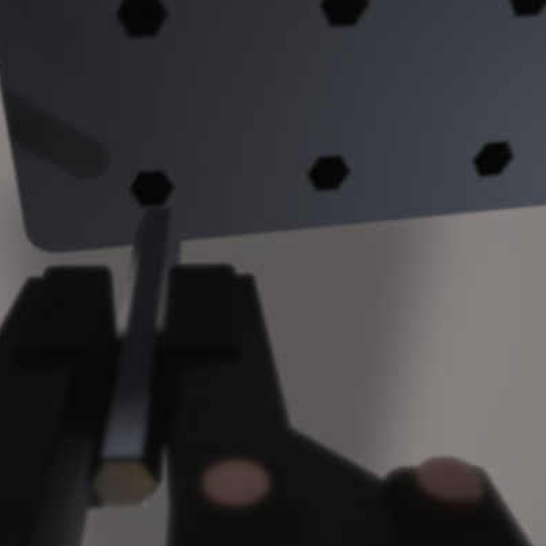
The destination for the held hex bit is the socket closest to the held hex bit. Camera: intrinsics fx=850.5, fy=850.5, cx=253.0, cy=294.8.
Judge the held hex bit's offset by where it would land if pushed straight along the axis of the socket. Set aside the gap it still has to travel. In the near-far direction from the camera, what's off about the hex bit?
It's too far from the camera.

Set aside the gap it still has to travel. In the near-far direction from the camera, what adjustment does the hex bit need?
Move it nearer the camera.

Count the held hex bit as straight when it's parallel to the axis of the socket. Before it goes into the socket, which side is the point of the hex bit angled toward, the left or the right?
It's angled toward the right.

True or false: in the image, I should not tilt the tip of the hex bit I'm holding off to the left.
False

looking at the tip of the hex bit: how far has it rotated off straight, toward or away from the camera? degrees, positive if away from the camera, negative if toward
+12°
